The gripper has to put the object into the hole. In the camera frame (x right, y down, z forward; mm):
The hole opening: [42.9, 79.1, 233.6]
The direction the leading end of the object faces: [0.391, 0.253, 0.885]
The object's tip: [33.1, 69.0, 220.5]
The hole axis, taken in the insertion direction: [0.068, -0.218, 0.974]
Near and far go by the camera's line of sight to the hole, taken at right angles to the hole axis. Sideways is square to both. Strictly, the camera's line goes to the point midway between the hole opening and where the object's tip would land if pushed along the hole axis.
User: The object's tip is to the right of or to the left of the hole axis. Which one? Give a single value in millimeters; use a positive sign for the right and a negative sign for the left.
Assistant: -6
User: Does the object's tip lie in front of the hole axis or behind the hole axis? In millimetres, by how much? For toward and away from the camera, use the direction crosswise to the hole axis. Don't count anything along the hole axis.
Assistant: In front, 14 mm
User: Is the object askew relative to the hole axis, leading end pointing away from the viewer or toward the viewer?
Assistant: Away
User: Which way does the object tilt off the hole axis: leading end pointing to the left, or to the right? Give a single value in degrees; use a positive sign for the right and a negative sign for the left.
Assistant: 14
